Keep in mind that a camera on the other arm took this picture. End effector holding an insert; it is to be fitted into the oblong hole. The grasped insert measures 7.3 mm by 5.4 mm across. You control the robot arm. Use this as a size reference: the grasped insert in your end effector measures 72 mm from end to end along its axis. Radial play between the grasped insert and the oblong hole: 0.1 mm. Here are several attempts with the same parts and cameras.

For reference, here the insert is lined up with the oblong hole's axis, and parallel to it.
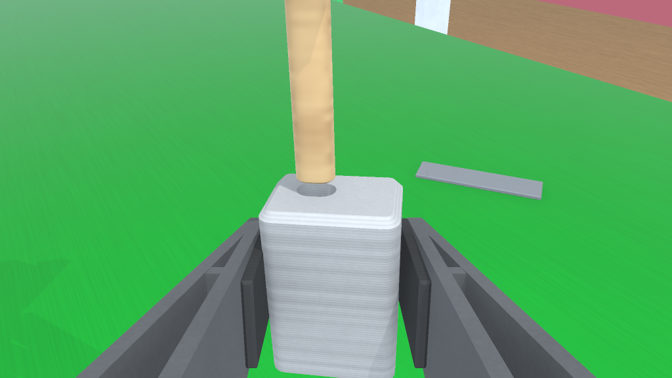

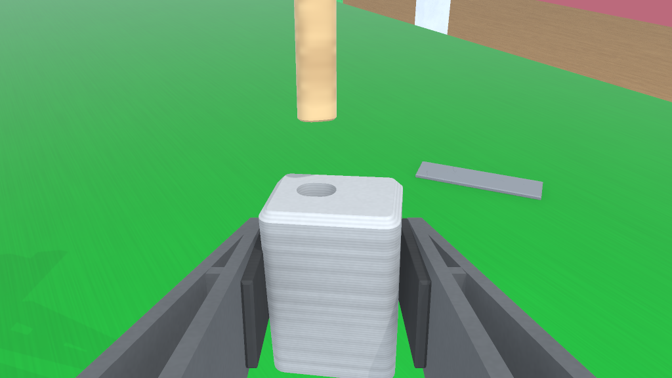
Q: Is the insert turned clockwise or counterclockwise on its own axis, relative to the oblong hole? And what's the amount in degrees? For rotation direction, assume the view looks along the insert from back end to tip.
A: Counterclockwise, 28°

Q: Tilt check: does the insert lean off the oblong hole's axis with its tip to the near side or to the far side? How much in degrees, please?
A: Near side, 7°

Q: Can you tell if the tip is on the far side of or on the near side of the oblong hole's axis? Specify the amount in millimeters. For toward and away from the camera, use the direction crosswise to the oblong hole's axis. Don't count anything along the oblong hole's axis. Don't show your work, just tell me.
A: Far side, 4.7 mm
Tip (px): (317, 119)
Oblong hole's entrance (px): (316, 189)
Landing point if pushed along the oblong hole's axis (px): (319, 178)
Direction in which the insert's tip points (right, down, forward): [0.00, 0.94, 0.34]

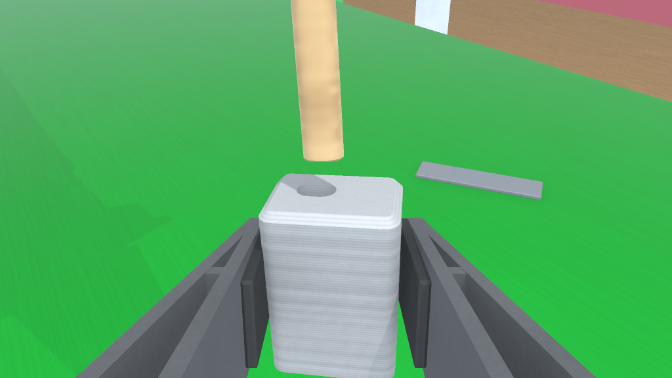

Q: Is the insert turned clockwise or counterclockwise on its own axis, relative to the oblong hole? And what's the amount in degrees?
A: Clockwise, 3°

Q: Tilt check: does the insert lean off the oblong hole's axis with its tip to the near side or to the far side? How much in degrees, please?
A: Near side, 6°

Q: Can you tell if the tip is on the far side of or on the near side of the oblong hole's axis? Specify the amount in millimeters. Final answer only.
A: Near side, 1.1 mm
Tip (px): (323, 158)
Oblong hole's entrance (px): (316, 189)
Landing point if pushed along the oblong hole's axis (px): (325, 191)
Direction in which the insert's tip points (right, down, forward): [0.06, 0.94, 0.35]
